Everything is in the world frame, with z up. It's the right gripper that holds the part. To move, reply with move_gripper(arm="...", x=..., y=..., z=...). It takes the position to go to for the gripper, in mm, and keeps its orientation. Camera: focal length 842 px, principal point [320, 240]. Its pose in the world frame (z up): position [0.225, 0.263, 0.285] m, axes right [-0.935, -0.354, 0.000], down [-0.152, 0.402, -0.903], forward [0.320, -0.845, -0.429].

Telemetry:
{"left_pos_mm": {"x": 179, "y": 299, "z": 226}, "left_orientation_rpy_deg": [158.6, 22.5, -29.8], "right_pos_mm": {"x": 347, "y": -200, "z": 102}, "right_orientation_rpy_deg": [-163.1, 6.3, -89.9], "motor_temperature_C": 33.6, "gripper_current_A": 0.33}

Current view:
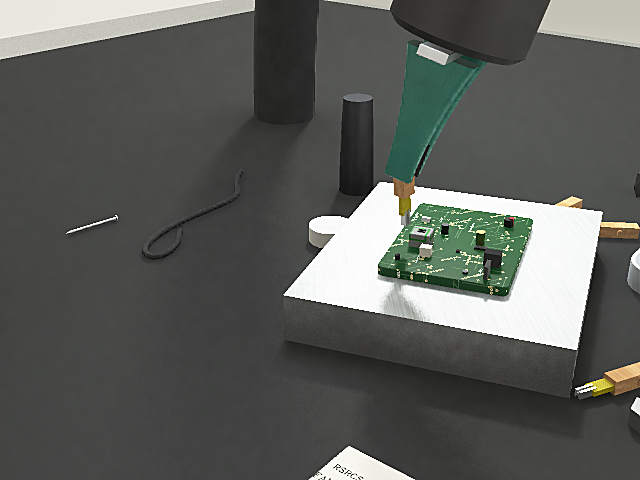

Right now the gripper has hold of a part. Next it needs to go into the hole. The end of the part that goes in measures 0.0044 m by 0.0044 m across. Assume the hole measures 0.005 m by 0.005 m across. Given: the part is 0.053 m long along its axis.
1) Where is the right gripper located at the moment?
{"x": 347, "y": -200, "z": 102}
